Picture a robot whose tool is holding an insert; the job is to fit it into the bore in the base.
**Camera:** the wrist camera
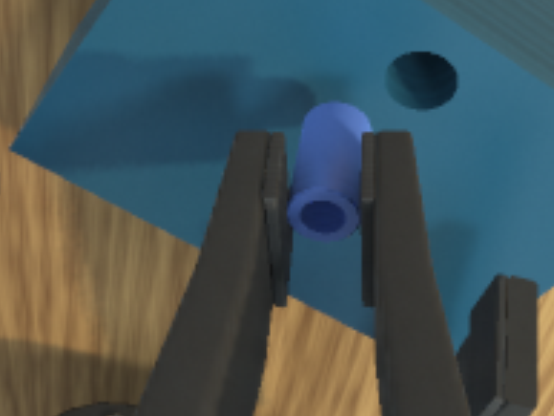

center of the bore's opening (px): (421, 81)
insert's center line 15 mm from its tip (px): (326, 192)
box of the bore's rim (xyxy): [384, 51, 458, 110]
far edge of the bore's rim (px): (417, 109)
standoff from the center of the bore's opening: 7.7 mm
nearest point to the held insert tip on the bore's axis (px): (419, 110)
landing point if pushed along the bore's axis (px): (341, 99)
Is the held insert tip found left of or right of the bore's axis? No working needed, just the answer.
left
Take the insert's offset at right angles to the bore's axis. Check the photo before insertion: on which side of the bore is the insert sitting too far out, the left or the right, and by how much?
The left, 12.9 mm
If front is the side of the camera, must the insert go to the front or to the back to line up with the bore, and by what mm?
To the front, 5.7 mm.
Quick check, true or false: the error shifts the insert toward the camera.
False
